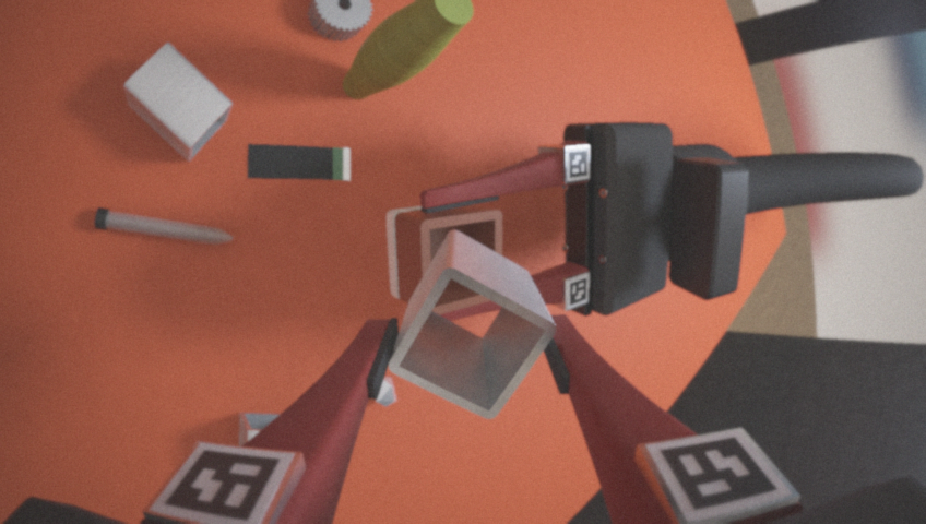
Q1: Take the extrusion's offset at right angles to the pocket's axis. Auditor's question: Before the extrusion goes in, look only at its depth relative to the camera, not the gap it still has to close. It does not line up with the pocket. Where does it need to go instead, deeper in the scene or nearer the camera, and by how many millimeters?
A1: Deeper in the scene, 14.9 mm
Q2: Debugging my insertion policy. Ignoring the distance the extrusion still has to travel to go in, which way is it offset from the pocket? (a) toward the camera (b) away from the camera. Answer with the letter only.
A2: a
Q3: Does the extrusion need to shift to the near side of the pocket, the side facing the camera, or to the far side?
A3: far
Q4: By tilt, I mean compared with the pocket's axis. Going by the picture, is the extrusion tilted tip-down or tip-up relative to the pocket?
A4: tip-up
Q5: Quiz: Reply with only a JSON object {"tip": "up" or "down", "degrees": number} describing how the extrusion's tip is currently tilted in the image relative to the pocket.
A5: {"tip": "up", "degrees": 15}
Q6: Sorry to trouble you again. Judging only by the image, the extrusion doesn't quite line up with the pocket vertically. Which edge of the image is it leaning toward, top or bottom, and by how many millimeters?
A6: Bottom, 8.3 mm
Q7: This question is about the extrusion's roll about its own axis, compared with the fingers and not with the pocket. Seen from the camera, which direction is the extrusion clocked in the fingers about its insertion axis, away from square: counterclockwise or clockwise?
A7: clockwise
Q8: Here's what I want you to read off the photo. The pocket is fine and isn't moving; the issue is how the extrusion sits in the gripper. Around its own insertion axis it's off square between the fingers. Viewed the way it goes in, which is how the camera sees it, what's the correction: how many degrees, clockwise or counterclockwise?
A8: 31 degrees counterclockwise
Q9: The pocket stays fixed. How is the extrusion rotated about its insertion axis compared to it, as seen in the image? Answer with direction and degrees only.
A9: clockwise 31 degrees
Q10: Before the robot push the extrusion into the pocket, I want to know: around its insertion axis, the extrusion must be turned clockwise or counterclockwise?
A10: Counterclockwise
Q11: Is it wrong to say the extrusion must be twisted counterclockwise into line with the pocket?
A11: No
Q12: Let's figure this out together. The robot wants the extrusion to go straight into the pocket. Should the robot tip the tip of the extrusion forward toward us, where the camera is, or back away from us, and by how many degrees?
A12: Forward toward us, 32 degrees.
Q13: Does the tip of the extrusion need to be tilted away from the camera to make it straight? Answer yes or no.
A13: no
